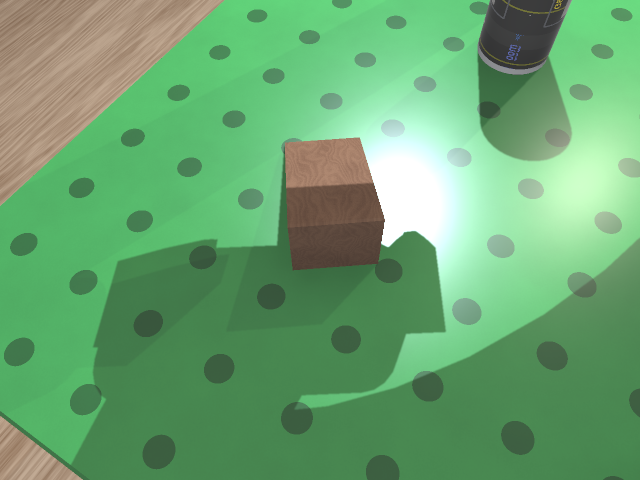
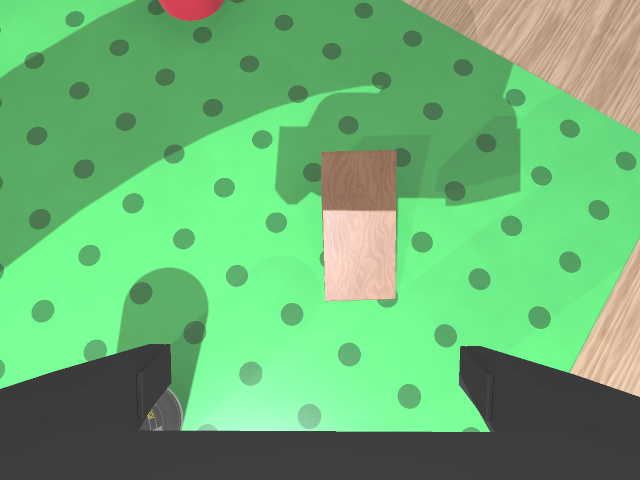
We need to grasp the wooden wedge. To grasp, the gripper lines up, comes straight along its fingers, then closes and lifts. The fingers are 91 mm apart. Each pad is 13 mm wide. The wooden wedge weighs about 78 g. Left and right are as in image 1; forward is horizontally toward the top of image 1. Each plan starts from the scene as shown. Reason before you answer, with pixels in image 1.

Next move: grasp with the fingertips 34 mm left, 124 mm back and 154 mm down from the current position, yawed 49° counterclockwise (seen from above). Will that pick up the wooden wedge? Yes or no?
Open fingertips: (262, 272) and (363, 167)
Their height above the table: 30 mm
Way in: clear.
The fingers overlap it by 17 mm from their tips.
They meet a corner or a slope.
That's too steep for friction to hold.
Answer: No

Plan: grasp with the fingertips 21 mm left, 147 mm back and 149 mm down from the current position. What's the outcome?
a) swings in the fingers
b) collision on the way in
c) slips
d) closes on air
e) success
Open fingertips: (255, 249) and (423, 242)
Their height above the table: 36 mm
Way in: clear.
The fingers overlap it by 15 mm from their tips.
Width at the pads: 51 mm
Once gripped, the pads press on it head-on.
Weight: about 78 g
Center of mass: (330, 204)
The pads can hold that.
Answer: e
